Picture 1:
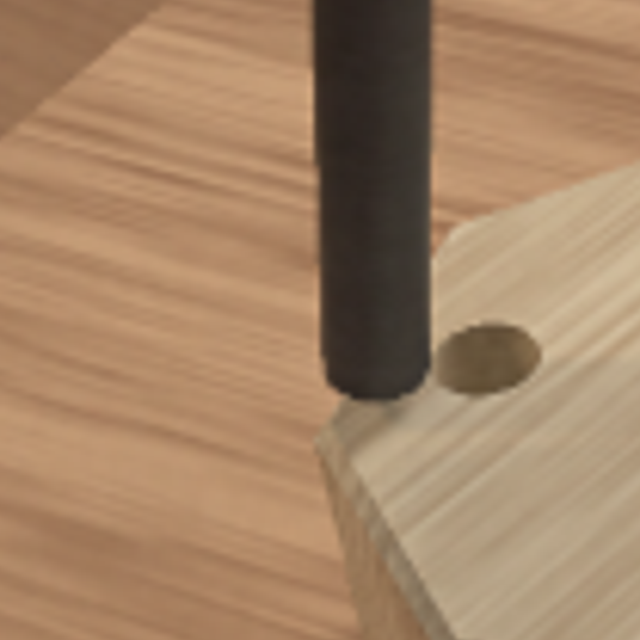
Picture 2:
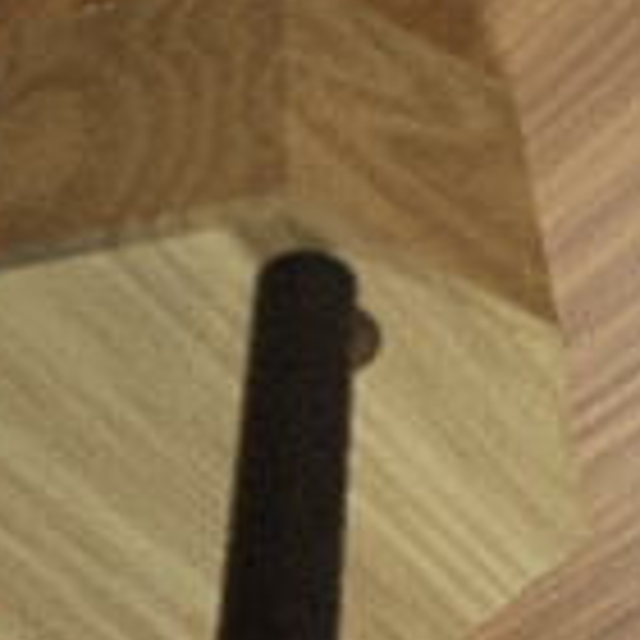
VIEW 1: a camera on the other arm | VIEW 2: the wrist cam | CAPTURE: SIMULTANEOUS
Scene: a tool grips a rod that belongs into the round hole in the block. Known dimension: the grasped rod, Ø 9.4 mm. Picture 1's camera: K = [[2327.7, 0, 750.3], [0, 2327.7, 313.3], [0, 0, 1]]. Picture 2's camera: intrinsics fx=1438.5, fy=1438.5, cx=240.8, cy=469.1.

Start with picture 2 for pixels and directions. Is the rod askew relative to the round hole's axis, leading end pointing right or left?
right
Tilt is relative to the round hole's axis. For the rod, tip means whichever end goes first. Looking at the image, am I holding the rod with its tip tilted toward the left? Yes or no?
No
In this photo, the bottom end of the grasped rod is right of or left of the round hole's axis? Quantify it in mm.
left, 2 mm
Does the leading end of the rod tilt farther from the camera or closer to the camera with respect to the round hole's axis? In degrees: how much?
closer, 8°
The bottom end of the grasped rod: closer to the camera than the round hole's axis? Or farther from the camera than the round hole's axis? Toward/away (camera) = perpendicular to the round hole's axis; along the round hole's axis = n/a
closer
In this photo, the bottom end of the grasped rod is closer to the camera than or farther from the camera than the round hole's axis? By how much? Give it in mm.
closer, 10 mm
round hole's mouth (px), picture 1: (485, 359)
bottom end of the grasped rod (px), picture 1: (376, 365)
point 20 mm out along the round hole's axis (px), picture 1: (454, 178)
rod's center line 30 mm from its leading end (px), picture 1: (373, 86)
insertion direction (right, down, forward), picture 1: [0.06, 0.77, 0.63]
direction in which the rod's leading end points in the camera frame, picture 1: [-0.10, 0.75, 0.65]
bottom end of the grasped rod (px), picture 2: (306, 286)
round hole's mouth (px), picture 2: (329, 340)
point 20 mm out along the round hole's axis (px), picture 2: (333, 495)
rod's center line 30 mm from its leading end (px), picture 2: (282, 577)
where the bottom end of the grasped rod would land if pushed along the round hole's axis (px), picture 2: (306, 260)
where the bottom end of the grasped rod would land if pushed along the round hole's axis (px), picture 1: (382, 397)
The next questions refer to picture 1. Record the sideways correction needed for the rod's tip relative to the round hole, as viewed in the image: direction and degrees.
Right, 8°
